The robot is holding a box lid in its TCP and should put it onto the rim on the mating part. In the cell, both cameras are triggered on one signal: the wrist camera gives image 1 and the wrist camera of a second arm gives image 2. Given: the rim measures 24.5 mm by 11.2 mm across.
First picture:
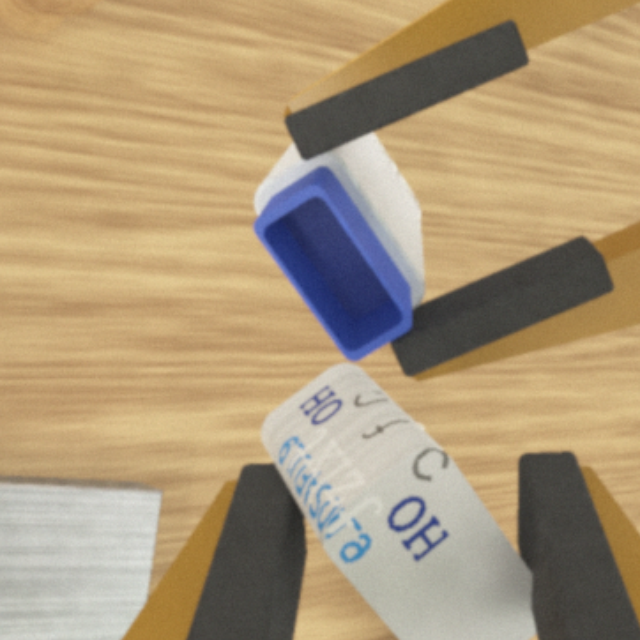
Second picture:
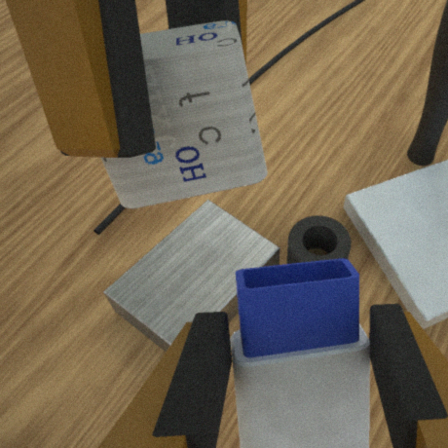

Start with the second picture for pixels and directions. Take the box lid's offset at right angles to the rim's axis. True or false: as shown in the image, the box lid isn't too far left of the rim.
False
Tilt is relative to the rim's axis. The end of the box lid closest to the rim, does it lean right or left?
It leans right.
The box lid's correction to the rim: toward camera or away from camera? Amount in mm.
Toward camera, 5.7 mm.
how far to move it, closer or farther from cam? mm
closer, 5.7 mm
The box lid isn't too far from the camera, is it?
Yes, it is.
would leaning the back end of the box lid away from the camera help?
yes
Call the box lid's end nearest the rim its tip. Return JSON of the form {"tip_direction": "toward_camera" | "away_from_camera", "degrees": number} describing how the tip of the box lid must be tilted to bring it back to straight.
{"tip_direction": "toward_camera", "degrees": 19.7}
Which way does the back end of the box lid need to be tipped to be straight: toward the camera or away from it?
The back end needs to be tipped away from the camera.
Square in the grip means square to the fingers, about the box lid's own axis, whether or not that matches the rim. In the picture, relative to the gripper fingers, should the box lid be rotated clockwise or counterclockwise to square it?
It should be rotated clockwise.
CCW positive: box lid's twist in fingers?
+30.6°
